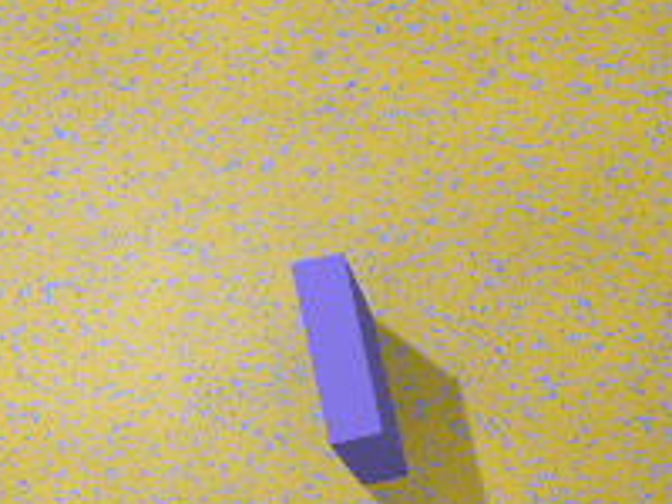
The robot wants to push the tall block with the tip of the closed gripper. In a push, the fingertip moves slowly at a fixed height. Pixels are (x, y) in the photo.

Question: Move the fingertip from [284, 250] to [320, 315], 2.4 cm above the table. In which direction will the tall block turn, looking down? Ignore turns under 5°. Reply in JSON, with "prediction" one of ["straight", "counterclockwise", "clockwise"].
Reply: {"prediction": "straight"}

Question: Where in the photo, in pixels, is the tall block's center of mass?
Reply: [353, 376]
